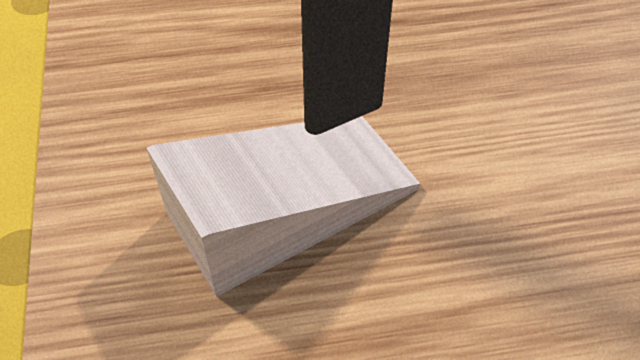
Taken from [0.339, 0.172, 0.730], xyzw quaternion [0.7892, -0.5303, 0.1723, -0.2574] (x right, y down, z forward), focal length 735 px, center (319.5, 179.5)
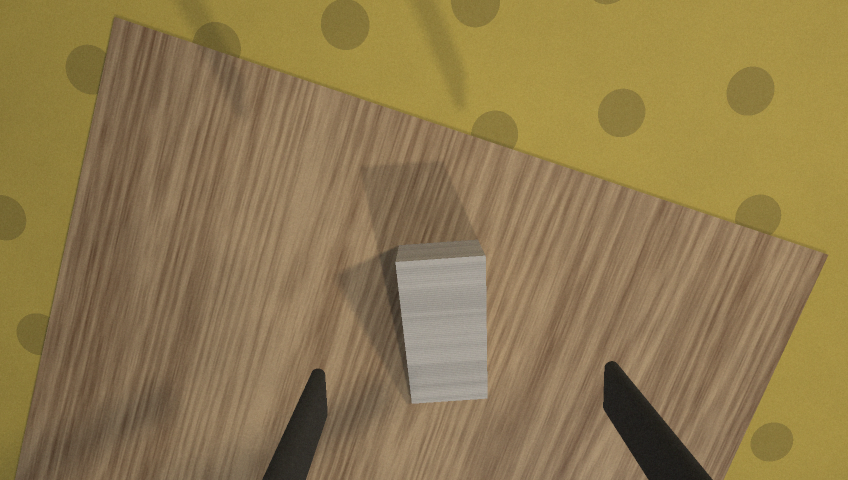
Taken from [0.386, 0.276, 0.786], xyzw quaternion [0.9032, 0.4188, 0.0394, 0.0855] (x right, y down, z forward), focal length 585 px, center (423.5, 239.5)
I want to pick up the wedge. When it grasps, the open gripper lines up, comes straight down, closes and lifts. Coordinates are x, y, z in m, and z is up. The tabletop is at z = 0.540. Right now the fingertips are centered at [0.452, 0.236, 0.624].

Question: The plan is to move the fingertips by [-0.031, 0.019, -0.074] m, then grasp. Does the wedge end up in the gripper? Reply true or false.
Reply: false

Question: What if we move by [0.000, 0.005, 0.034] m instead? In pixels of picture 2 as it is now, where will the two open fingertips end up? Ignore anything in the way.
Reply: [317, 444] and [660, 436]

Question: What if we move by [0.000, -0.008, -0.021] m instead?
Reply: [320, 379] and [565, 373]

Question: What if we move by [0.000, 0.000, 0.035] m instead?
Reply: [303, 456] and [645, 448]

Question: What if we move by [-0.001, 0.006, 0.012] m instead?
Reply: [333, 396] and [630, 389]

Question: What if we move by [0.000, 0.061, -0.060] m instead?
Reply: [469, 229] and [682, 223]

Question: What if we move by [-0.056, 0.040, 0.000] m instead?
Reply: [300, 160] and [597, 151]

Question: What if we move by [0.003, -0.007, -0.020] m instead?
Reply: [326, 385] and [572, 379]
